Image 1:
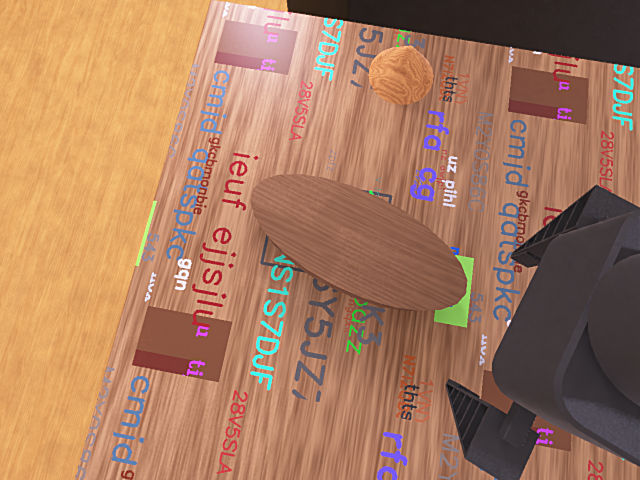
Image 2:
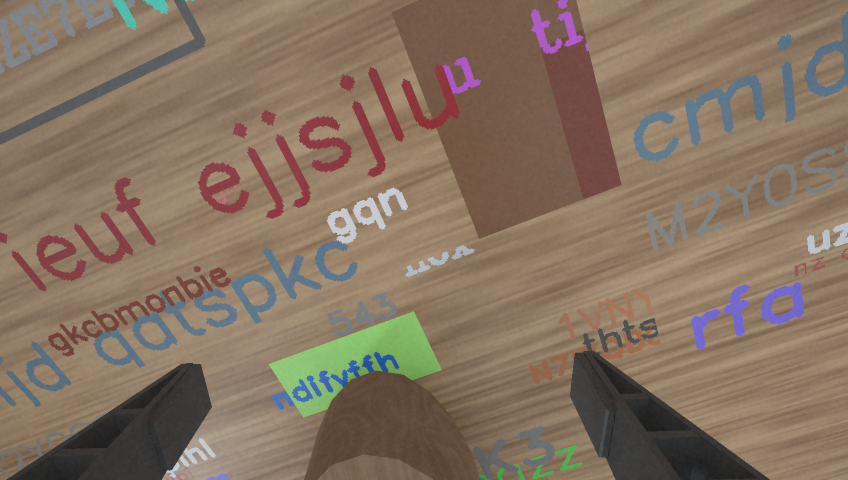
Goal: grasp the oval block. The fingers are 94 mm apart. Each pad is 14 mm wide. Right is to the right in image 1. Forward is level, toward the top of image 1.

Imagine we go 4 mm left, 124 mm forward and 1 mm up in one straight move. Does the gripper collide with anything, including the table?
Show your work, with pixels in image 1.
Path of the gripper's tip: [489, 321] to [469, 151]
Height above the table: 33 mm to 34 mm
After 46 mm, a finger hits the oval block at [443, 308].
Answer: Yes.
